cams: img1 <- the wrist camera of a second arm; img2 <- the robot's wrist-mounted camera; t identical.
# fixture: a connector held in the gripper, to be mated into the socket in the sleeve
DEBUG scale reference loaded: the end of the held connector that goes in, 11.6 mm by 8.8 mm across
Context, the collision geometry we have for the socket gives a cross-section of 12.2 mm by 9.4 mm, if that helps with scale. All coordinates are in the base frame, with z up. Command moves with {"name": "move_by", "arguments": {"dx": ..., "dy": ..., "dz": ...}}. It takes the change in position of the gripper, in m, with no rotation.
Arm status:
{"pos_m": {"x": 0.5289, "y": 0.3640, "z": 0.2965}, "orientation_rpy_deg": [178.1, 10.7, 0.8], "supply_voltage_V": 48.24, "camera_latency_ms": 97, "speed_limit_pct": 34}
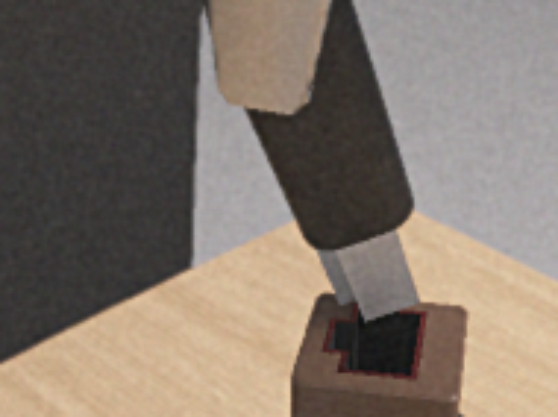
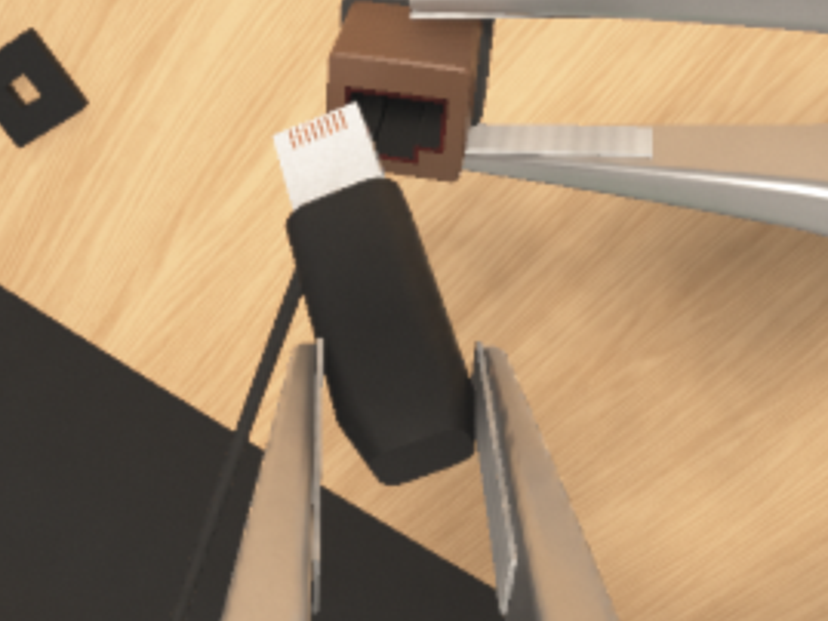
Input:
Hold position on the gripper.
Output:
{"name": "move_by", "arguments": {"dx": 0.0000, "dy": 0.0000, "dz": 0.0000}}
